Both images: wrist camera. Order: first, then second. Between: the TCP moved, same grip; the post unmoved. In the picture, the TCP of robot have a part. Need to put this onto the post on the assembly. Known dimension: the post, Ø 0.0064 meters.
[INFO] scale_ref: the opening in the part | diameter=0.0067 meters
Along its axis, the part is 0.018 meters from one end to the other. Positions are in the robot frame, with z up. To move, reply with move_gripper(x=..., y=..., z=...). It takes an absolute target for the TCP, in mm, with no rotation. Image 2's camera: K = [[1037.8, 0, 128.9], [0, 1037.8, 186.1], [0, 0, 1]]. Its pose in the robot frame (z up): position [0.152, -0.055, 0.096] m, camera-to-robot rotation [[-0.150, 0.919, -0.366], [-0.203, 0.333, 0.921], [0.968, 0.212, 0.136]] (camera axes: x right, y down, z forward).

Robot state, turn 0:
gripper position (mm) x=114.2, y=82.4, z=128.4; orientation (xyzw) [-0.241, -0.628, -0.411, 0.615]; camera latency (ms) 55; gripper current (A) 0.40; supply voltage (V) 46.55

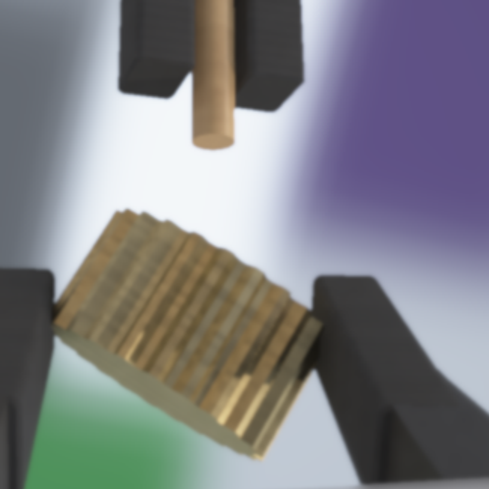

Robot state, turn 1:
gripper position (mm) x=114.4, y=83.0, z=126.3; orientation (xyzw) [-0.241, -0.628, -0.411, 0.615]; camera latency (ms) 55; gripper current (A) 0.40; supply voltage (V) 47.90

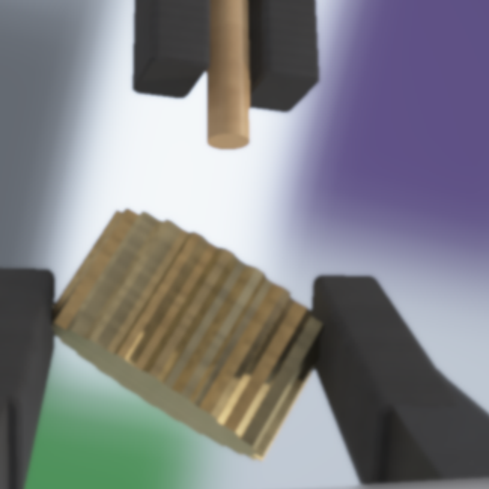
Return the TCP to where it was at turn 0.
move_gripper(x=114.2, y=82.4, z=128.4)
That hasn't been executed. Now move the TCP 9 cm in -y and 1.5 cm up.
move_gripper(x=114.4, y=-7.0, z=141.3)
